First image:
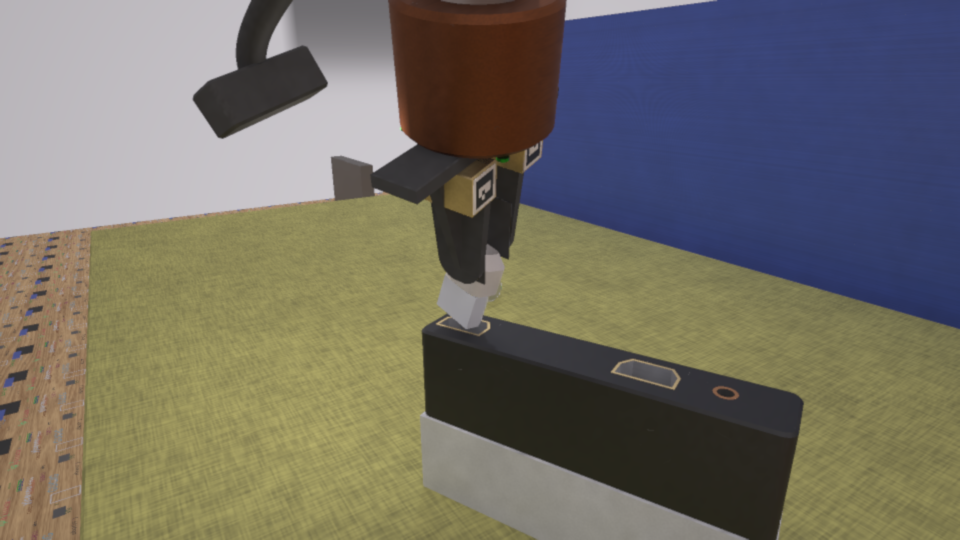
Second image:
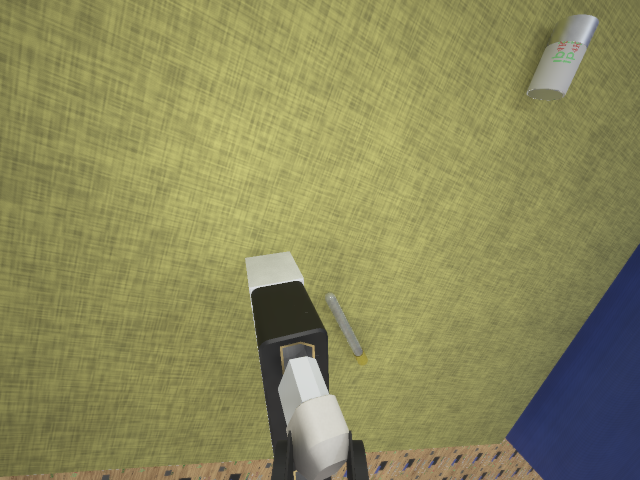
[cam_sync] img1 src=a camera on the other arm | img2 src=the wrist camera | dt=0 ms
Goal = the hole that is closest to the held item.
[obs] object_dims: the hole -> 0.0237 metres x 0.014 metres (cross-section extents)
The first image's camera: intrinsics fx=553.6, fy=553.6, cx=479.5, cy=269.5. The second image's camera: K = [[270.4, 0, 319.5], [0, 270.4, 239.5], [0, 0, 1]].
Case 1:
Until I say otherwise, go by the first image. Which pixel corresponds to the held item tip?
(461, 314)
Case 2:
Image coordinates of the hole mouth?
(466, 324)
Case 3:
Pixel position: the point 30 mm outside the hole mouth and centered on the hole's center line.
(465, 267)
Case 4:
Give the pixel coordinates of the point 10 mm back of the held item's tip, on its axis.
(466, 297)
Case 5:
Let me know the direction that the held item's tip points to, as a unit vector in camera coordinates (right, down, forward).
[-0.28, 0.87, 0.40]
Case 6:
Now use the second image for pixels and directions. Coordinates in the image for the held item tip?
(297, 371)
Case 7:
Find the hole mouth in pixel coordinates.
(298, 363)
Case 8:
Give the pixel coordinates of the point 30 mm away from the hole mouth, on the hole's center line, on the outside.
(316, 423)
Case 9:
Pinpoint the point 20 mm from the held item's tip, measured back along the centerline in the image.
(312, 418)
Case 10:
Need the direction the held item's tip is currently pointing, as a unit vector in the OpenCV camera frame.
[-0.36, -0.58, 0.73]
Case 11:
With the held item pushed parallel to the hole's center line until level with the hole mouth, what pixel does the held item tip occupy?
(294, 362)
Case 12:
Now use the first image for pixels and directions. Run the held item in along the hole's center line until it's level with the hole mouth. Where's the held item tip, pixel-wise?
(461, 324)
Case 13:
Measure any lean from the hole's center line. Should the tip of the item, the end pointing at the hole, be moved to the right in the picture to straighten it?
Yes
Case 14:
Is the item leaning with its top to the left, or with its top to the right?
Top to the right
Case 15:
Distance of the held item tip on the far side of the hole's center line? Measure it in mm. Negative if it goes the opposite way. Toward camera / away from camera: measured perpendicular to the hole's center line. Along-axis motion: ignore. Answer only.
-1
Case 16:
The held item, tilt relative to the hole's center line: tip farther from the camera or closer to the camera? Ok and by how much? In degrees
6° farther
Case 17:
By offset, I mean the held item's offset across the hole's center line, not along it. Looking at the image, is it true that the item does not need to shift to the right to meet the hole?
No
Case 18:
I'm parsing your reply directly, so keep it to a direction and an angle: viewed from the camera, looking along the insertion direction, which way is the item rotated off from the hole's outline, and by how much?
clockwise 14°
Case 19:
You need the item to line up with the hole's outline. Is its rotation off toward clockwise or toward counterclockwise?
It's off toward clockwise.
